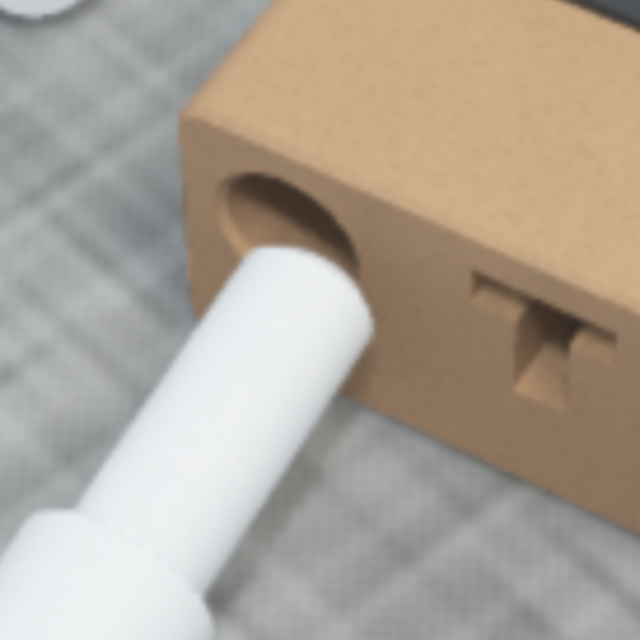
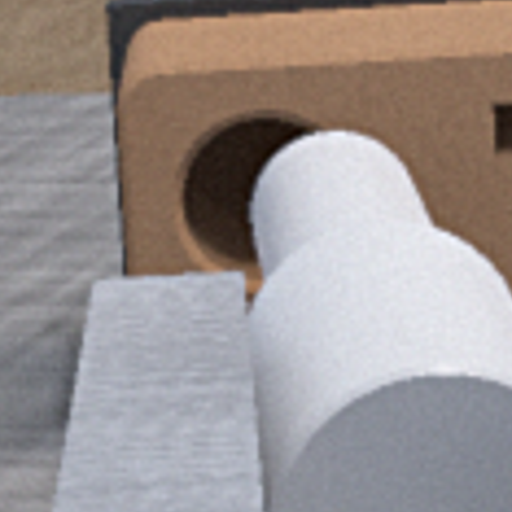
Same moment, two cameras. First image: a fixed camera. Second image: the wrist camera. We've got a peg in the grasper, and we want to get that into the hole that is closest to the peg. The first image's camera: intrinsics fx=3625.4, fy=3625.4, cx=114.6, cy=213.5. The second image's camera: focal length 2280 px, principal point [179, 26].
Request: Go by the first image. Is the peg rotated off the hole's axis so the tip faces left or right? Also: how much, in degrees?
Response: left, 4°

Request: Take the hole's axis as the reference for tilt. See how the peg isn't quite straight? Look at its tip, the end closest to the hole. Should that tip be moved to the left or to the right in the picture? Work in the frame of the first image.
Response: Right

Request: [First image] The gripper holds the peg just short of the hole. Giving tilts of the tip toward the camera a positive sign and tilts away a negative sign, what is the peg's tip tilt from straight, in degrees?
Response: +3°

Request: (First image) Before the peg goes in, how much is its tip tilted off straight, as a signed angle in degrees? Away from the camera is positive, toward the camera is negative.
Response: -3°

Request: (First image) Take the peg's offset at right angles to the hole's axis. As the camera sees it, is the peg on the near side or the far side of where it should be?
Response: the near side

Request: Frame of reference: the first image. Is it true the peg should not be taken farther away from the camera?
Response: No
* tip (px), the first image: [315, 285]
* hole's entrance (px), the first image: [286, 236]
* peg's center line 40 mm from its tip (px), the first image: [134, 559]
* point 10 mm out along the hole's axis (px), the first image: [239, 295]
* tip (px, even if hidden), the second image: [332, 206]
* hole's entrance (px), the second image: [265, 202]
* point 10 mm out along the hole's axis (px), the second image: [268, 223]
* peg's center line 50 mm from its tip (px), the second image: [392, 386]
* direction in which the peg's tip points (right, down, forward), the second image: [-0.03, -0.21, 0.98]
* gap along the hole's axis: 5 mm
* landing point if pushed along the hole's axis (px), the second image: [329, 196]
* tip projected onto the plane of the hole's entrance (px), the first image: [336, 258]
